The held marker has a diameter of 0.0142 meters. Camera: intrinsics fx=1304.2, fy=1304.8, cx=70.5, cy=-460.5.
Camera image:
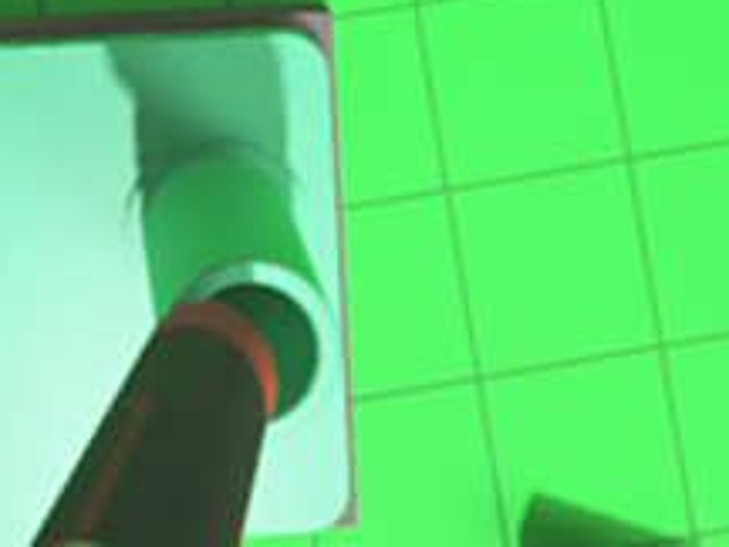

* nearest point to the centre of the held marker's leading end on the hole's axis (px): (255, 371)
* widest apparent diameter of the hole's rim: 140 px
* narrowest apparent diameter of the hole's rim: 135 px
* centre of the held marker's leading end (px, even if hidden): (207, 374)
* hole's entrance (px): (250, 353)
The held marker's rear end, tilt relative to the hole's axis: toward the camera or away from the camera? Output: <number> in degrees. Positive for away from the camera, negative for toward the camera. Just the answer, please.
-17.5
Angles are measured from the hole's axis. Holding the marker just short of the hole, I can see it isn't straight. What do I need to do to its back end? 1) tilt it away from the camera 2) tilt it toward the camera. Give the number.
1
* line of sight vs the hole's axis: 30.5 degrees
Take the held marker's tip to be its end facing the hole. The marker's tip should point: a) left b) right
a
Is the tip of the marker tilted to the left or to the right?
The tip is tilted to the right.
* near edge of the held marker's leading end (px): (196, 309)
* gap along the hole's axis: 3.3 mm
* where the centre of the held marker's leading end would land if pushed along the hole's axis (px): (204, 356)
